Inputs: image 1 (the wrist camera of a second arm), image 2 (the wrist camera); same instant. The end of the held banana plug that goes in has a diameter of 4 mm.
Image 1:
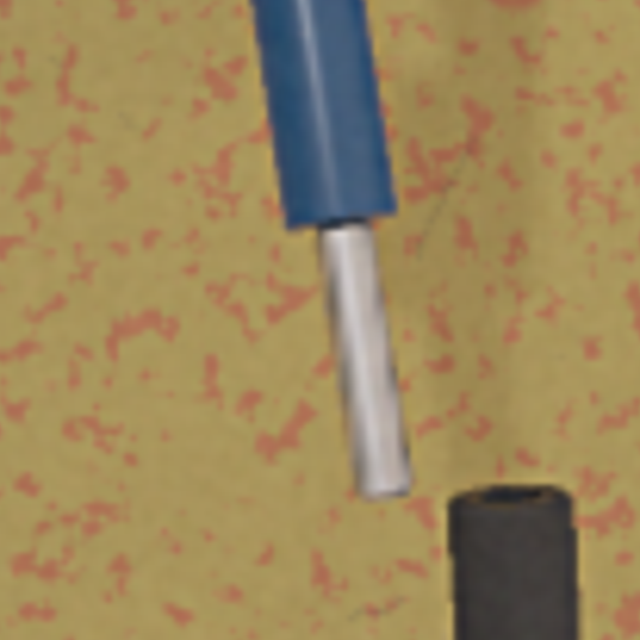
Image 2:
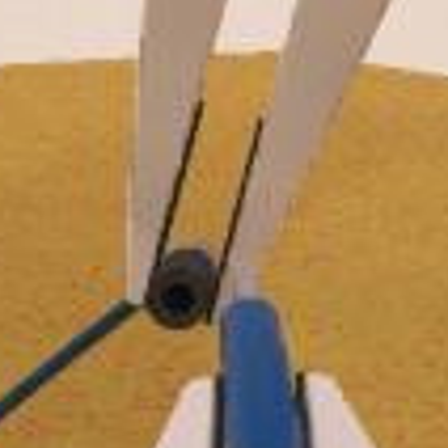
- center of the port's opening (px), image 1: [509, 496]
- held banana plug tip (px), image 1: [385, 498]
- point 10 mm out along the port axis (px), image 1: [501, 348]
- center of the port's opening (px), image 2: [177, 299]
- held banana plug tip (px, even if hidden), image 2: [244, 279]
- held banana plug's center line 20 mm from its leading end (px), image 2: [251, 332]
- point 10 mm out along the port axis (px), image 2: [171, 312]
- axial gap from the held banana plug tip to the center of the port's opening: 1.4 mm
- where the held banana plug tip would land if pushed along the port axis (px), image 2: [245, 277]
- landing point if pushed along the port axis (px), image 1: [387, 520]
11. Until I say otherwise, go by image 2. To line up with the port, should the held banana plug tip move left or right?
left
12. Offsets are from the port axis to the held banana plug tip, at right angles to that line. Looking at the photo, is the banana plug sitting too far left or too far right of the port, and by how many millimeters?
Too far right, 9.0 mm
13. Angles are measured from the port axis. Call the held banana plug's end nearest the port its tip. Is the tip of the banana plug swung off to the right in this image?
No.
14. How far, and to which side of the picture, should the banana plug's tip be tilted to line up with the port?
3° to the right
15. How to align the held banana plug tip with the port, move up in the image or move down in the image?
down
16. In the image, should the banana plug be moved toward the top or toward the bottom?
Bottom
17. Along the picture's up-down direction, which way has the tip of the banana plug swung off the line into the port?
Upward
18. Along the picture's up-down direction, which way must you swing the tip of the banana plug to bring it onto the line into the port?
Downward
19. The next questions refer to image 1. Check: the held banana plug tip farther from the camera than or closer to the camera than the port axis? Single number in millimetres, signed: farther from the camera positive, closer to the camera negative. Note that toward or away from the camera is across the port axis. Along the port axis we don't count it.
-4.9
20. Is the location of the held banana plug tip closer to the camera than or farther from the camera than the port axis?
closer
